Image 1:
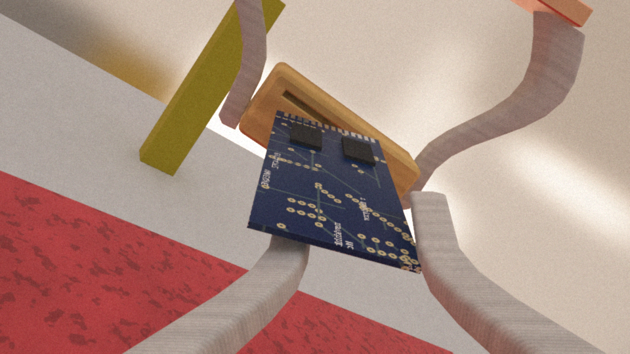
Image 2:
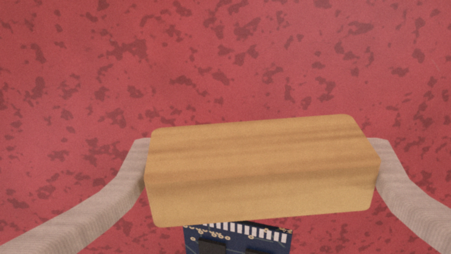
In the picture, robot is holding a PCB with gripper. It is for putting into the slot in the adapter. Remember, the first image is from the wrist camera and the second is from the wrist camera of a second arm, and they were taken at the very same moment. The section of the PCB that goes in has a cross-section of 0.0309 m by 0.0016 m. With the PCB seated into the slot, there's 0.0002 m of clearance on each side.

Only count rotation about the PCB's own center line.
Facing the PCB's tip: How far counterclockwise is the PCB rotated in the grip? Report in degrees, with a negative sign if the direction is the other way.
+20
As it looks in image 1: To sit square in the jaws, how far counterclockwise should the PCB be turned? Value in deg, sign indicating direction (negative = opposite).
+20
